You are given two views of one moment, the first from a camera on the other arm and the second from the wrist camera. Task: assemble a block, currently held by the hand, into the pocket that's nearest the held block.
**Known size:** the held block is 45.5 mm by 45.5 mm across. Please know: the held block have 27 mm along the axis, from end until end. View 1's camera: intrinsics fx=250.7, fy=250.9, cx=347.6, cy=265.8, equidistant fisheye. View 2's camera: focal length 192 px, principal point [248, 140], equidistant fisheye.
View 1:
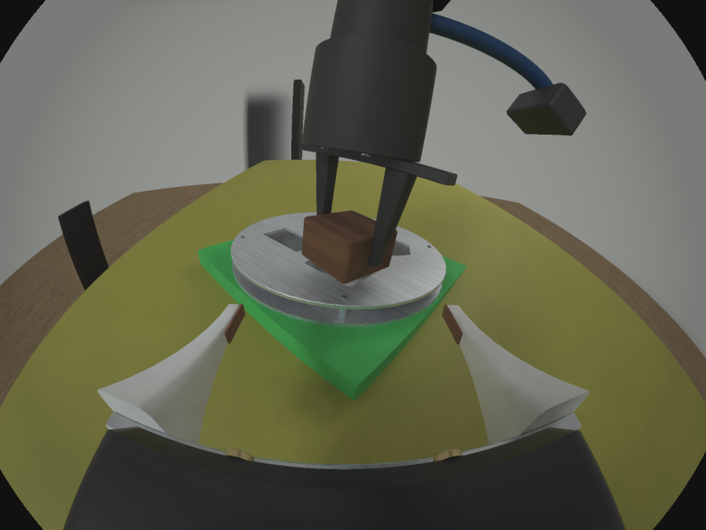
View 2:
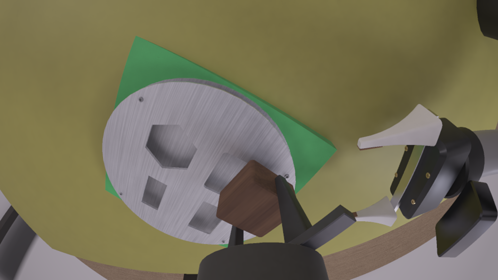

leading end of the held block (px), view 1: [345, 260]
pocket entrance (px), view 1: [345, 264]
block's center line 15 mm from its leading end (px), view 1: [348, 240]
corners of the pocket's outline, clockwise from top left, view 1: [303, 262], [342, 248], [385, 267], [349, 287]
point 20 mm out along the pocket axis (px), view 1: [348, 241]
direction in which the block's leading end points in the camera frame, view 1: [-0.14, 0.87, 0.48]
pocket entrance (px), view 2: [235, 181]
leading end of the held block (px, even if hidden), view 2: [256, 190]
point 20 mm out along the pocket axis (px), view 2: [233, 197]
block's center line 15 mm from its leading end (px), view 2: [256, 202]
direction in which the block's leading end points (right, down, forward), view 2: [0.00, -0.44, 0.90]
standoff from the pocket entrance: 13 mm
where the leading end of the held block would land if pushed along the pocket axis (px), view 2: [256, 180]
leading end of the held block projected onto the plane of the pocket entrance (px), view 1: [343, 276]
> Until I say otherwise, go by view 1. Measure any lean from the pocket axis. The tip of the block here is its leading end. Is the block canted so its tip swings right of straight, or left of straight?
Left
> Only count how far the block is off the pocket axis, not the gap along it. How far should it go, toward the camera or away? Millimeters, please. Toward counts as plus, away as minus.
-18 mm
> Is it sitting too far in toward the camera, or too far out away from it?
Too far in toward the camera
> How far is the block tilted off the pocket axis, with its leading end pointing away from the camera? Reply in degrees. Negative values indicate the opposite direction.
1
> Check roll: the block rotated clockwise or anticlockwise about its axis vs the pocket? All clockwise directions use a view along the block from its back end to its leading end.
clockwise
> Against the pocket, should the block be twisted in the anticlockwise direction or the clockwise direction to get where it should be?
anticlockwise
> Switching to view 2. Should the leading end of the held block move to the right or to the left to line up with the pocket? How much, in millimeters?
18 mm left
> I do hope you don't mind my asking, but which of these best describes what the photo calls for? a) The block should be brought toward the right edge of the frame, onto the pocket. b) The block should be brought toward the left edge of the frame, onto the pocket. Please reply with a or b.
b
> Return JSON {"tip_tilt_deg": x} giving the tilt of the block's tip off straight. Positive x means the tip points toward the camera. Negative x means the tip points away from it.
{"tip_tilt_deg": -2}
